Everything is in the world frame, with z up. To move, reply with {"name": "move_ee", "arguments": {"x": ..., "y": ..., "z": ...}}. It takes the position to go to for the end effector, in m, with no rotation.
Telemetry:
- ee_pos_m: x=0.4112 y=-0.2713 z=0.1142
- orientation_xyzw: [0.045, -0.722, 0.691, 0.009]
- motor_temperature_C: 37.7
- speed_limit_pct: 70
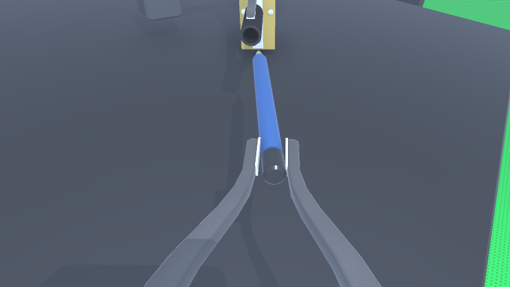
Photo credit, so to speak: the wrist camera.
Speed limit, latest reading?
70%
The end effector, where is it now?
x=0.4112 y=-0.2713 z=0.1142
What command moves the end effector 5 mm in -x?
{"name": "move_ee", "arguments": {"x": 0.4062, "y": -0.2713, "z": 0.1142}}
